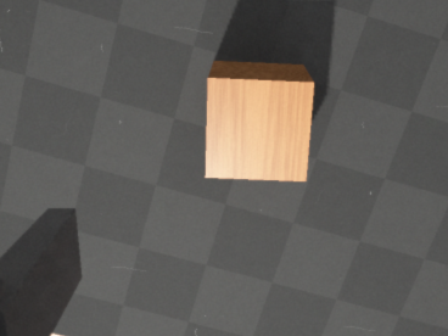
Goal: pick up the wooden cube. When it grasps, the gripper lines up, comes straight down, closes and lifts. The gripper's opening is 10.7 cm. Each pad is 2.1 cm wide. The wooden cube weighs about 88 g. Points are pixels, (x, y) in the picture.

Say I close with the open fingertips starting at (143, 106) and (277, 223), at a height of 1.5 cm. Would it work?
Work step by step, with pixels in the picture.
Way in: clear.
The fingers overlap it by 3.8 cm from their tips.
They only catch its edge, so the first finger pushes it aside.
Answer: No.
